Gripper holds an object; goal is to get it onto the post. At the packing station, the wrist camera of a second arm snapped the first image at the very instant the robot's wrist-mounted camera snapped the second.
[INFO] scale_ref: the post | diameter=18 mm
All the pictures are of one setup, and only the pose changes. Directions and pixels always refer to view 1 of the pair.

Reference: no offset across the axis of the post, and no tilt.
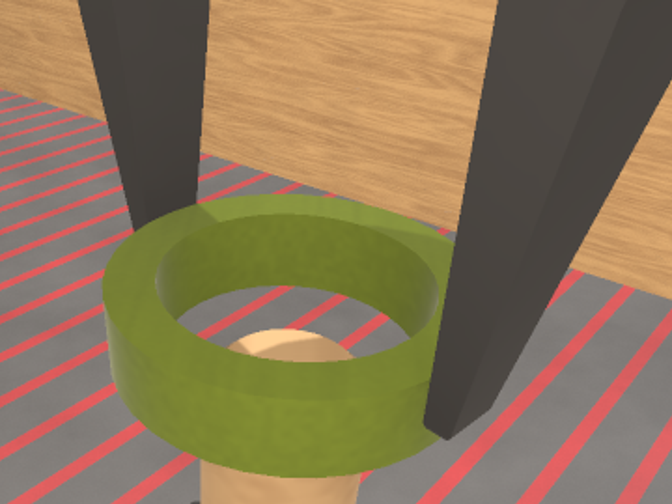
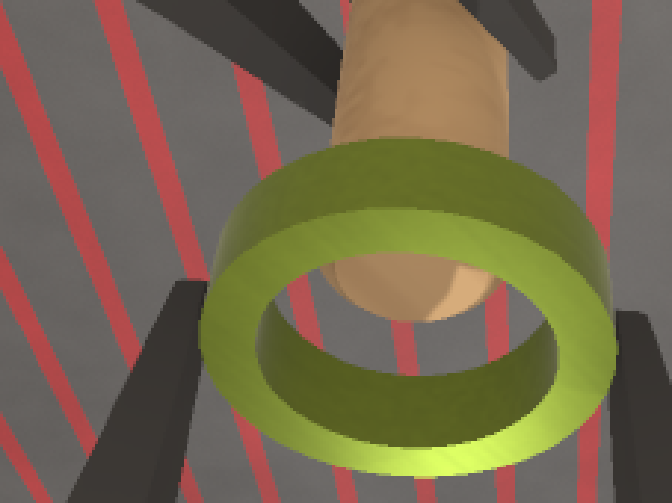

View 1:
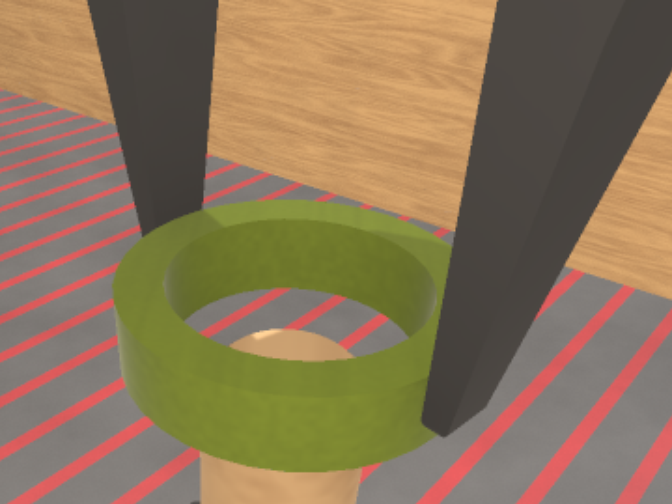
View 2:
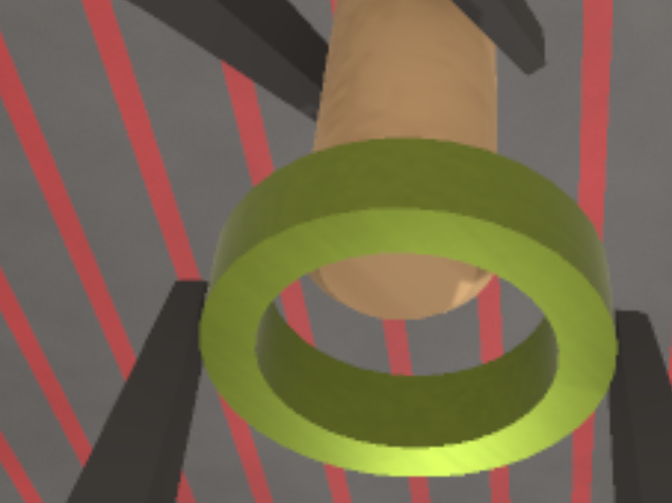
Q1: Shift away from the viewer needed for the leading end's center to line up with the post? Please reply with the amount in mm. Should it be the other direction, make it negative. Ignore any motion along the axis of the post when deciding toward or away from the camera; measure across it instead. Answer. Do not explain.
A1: -2.2
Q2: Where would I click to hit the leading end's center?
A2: (293, 353)
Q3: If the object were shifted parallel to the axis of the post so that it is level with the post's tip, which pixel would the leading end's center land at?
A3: (293, 356)

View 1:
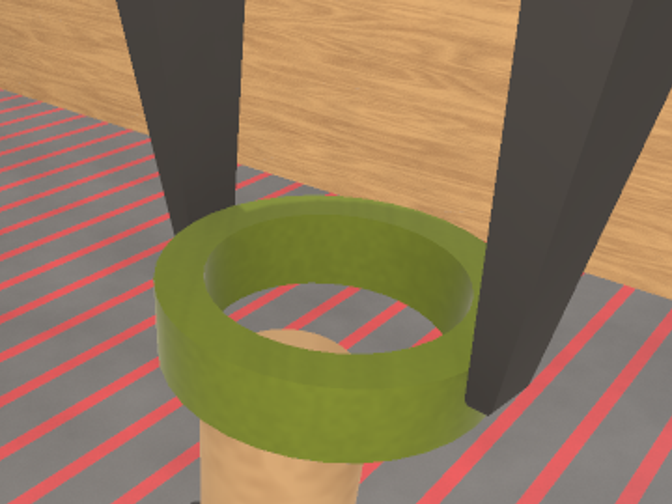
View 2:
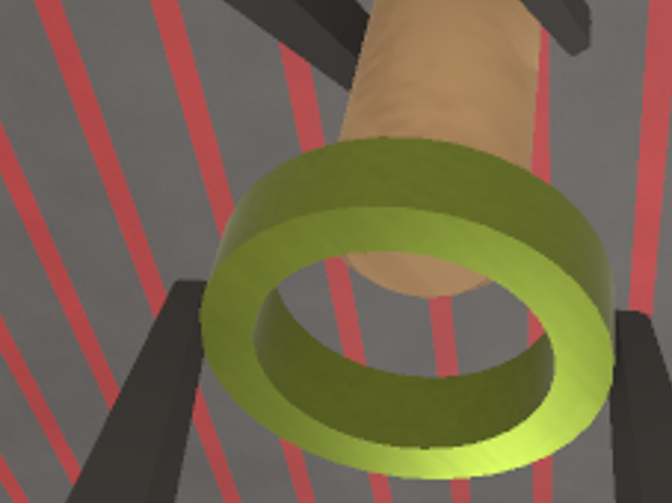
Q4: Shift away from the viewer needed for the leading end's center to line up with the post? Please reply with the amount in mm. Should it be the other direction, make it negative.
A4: -4.0
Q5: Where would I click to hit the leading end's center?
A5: (327, 347)
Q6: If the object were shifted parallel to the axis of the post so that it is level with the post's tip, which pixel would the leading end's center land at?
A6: (327, 348)

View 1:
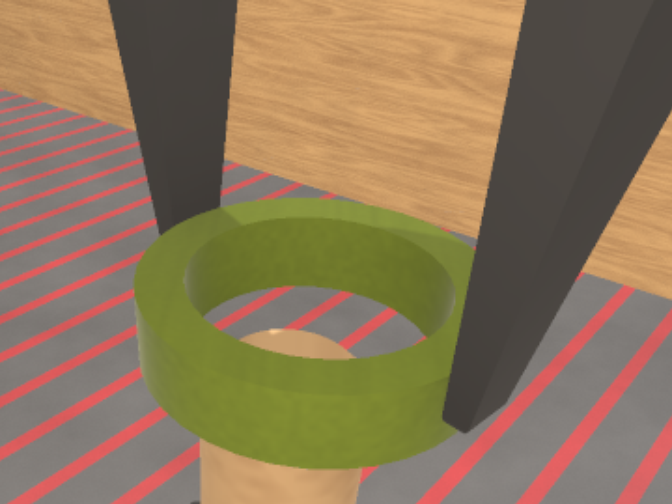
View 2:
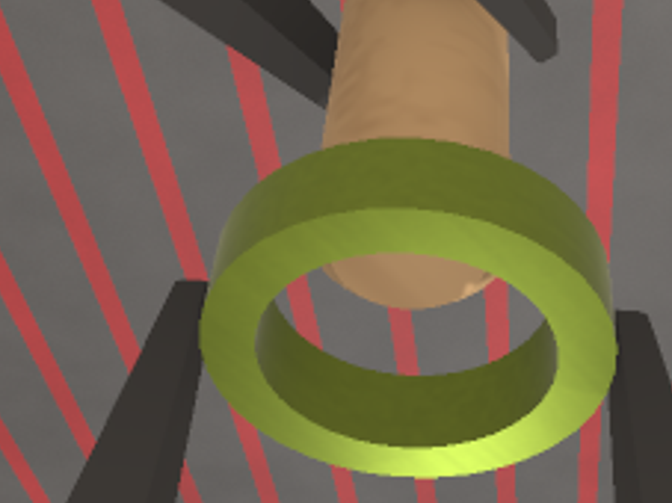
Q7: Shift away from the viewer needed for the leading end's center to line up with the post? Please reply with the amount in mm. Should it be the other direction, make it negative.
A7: -3.0
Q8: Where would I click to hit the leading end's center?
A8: (310, 351)
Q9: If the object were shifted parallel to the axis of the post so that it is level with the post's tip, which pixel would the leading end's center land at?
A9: (310, 353)

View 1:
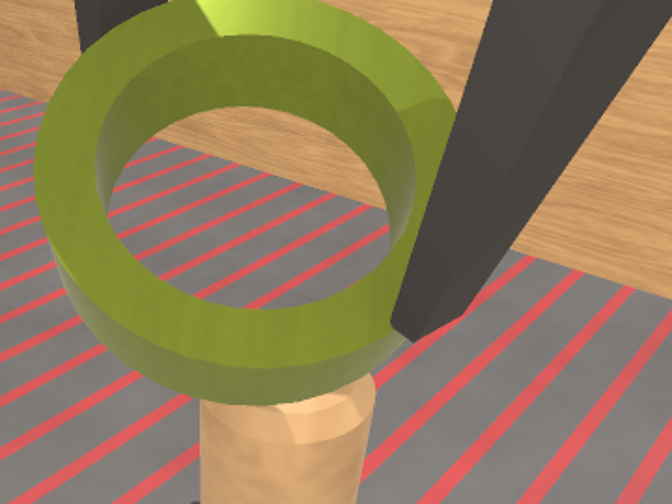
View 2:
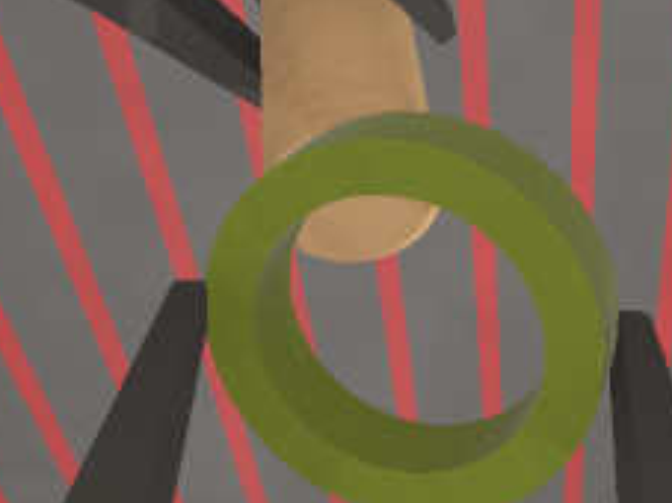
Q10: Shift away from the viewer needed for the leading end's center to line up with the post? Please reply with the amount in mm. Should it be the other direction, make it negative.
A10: -2.6
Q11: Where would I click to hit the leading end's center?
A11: (249, 224)
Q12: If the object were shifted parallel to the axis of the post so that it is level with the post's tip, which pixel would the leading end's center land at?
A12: (245, 351)

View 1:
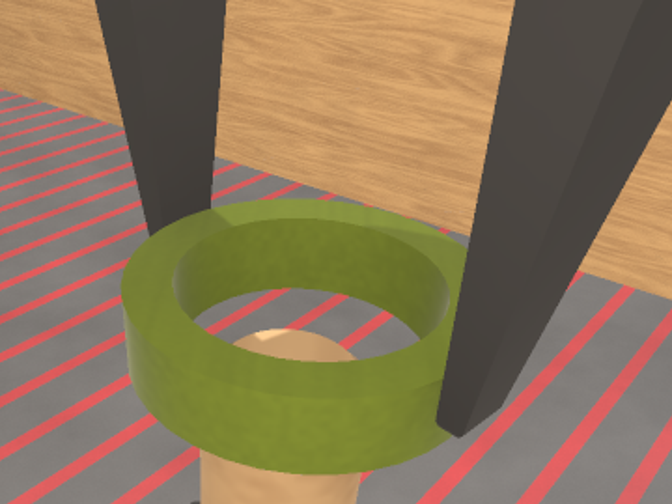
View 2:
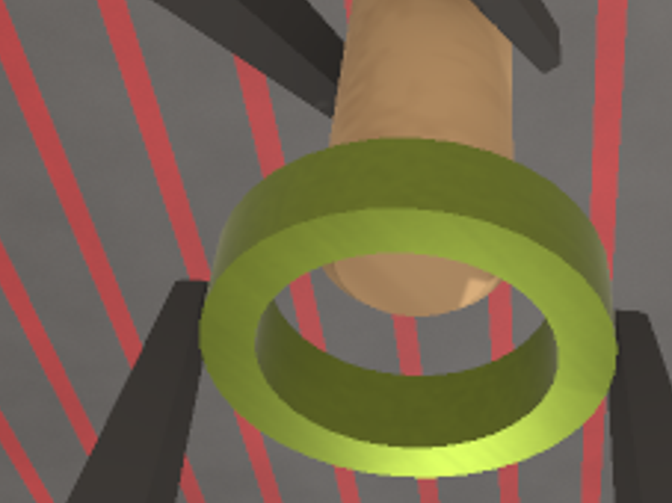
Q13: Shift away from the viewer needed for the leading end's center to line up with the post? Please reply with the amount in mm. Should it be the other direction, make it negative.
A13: -1.4
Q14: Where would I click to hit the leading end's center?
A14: (302, 354)
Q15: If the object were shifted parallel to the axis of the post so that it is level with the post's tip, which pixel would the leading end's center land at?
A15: (302, 361)
